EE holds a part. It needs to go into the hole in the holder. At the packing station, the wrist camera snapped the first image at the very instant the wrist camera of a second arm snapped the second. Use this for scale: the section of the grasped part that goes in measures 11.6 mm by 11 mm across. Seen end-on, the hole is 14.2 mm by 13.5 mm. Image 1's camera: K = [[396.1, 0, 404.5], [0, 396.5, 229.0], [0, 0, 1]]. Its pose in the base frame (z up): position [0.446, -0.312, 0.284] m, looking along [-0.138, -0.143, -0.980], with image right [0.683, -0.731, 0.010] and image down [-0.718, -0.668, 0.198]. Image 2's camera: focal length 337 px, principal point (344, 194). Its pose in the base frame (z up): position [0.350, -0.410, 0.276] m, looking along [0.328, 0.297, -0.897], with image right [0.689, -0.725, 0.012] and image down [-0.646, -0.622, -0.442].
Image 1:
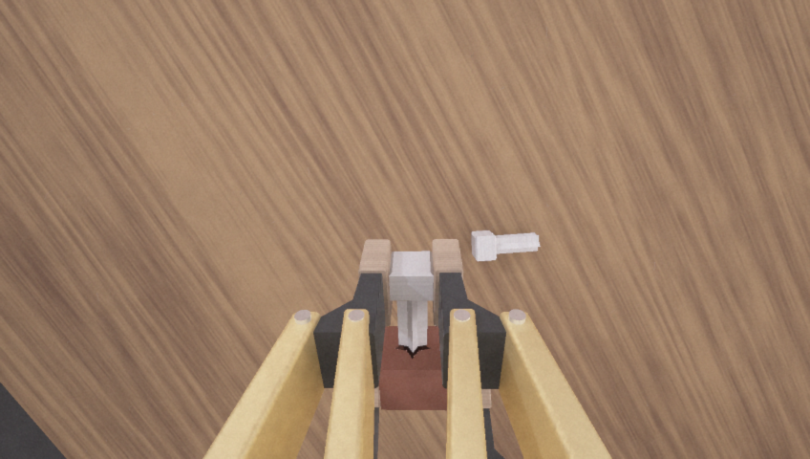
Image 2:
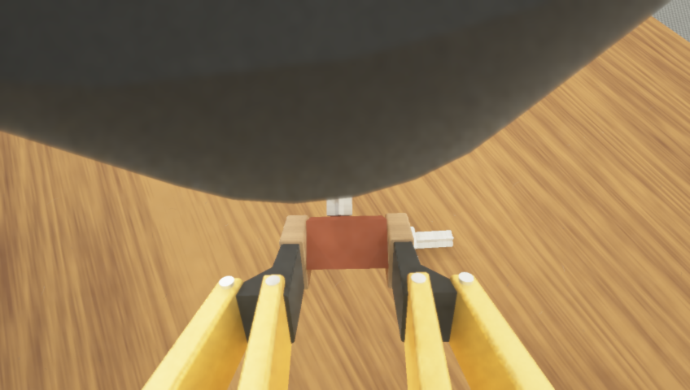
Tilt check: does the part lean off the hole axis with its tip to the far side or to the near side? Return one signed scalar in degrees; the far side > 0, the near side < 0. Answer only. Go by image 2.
0
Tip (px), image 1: (413, 341)
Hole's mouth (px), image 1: (412, 343)
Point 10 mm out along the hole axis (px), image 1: (412, 325)
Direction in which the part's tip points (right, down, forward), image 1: [0.02, 0.87, 0.50]
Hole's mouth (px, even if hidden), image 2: (339, 218)
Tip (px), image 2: (339, 216)
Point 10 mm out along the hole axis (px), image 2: (339, 196)
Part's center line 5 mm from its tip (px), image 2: (339, 205)
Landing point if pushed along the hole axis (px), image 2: (339, 218)
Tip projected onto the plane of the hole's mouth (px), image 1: (413, 343)
